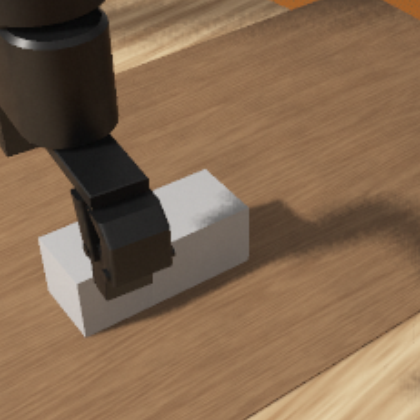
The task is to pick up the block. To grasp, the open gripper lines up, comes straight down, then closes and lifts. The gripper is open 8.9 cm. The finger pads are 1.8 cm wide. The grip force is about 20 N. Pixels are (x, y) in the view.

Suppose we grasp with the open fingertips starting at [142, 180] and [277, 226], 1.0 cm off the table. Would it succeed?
No.
